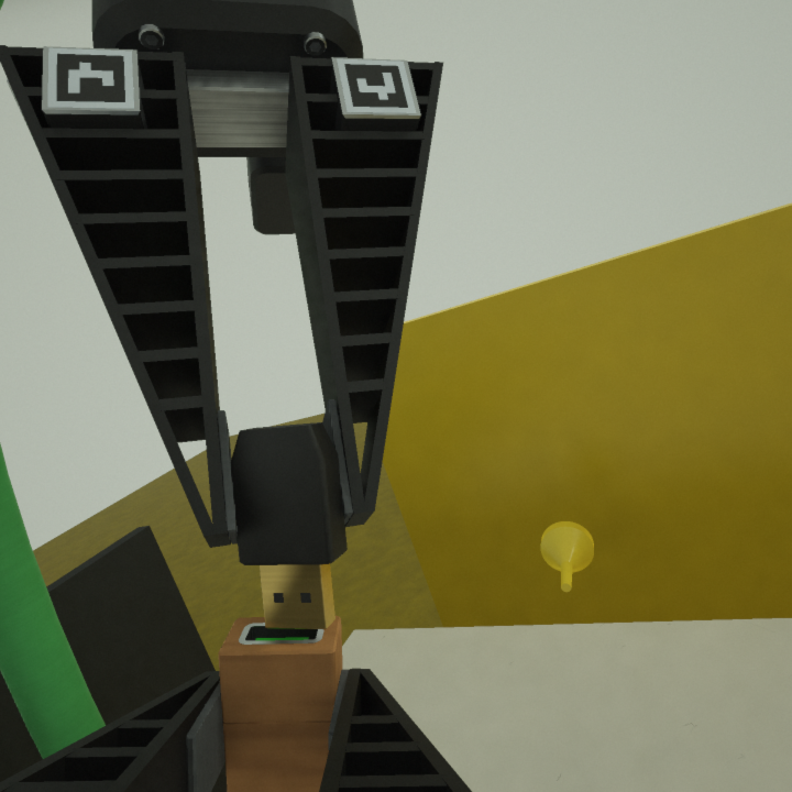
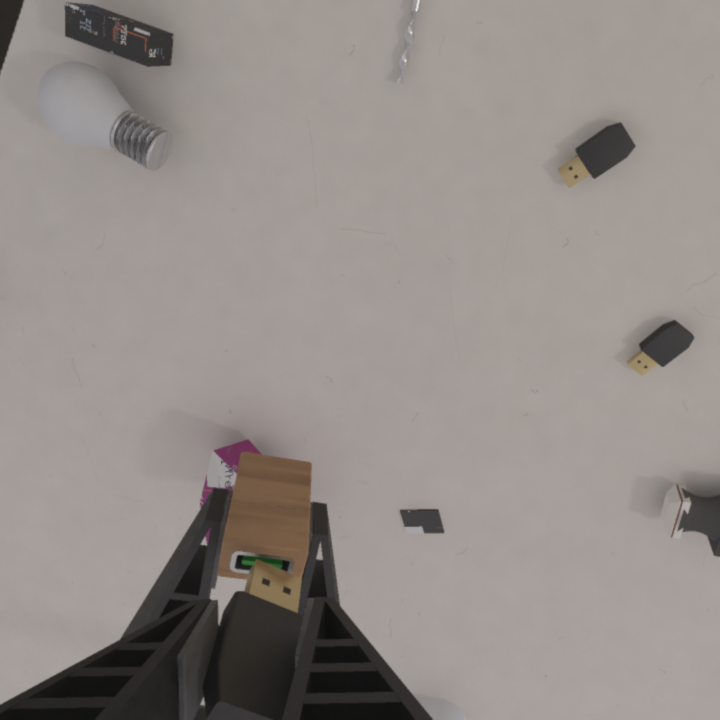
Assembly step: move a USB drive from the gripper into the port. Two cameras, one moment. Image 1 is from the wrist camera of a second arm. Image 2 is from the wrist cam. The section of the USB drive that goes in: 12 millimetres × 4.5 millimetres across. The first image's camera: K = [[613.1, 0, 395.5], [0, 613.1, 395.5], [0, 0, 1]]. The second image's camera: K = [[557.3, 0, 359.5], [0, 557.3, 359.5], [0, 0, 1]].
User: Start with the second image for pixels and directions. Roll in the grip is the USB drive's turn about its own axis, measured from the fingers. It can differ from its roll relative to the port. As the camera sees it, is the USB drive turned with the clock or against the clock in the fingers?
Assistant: with

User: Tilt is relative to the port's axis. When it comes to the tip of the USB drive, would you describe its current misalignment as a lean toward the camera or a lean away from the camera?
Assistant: Away

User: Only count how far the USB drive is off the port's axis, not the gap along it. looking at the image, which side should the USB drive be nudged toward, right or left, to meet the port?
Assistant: left

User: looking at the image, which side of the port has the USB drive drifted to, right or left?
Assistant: right

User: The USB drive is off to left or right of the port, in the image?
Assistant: Right

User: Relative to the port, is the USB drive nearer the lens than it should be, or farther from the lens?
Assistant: Farther

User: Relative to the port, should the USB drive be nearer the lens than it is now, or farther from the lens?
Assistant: Nearer

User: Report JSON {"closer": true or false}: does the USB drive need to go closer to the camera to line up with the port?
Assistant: {"closer": true}

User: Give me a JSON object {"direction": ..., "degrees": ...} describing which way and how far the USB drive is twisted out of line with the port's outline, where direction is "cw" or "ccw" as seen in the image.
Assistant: {"direction": "cw", "degrees": 15.5}

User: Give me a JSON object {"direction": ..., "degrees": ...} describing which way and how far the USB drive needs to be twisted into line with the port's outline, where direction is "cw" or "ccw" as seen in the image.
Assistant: {"direction": "ccw", "degrees": 15.5}

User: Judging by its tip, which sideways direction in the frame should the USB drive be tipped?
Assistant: Left

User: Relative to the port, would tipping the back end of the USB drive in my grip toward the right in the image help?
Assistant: Yes

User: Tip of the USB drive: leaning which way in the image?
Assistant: Right
